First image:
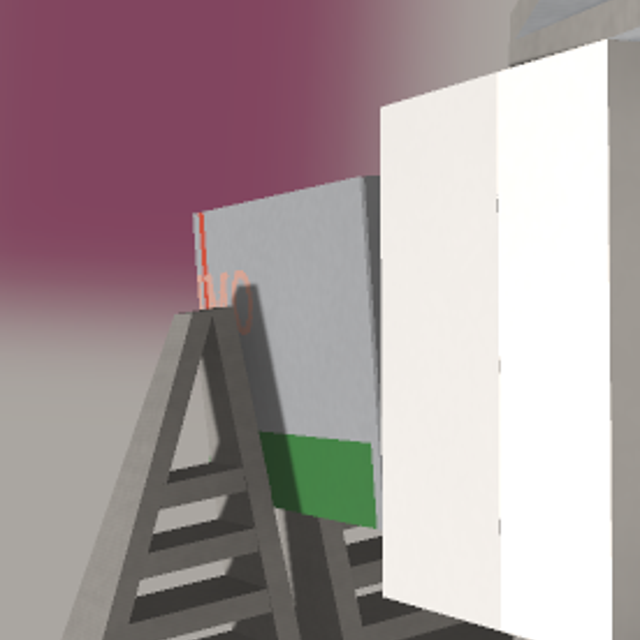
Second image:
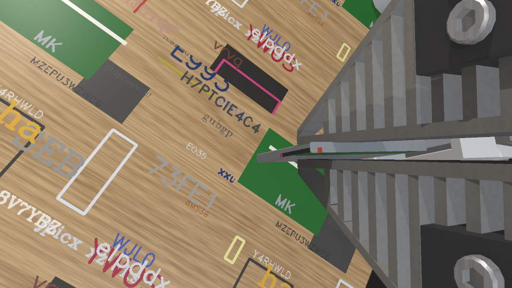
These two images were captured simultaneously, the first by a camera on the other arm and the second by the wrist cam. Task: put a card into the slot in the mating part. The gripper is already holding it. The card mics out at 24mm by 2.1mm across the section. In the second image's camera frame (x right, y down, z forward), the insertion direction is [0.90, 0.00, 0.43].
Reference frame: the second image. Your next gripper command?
Roll the card 4° anticlockwise, as seen from its rear end. Then push it straight in.
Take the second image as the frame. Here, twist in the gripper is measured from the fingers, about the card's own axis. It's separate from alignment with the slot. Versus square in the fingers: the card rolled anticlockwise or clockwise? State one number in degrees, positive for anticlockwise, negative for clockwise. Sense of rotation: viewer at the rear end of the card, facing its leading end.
+5
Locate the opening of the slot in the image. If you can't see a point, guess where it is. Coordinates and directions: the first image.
(441, 351)
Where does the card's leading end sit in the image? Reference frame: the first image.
(387, 352)
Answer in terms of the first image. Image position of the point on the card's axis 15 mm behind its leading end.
(295, 353)
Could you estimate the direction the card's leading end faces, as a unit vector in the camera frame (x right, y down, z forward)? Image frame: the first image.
[0.43, -0.02, -0.90]
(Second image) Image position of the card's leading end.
(387, 151)
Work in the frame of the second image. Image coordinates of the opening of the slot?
(407, 151)
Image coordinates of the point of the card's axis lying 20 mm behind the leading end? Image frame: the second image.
(324, 152)
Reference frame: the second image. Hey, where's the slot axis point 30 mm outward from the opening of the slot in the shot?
(314, 152)
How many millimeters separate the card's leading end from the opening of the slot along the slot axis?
7 mm
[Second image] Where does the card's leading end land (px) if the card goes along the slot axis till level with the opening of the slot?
(408, 151)
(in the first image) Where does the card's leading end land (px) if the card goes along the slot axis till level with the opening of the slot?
(441, 352)
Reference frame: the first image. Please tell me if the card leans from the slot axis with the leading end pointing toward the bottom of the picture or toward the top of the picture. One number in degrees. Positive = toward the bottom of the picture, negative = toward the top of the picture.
0
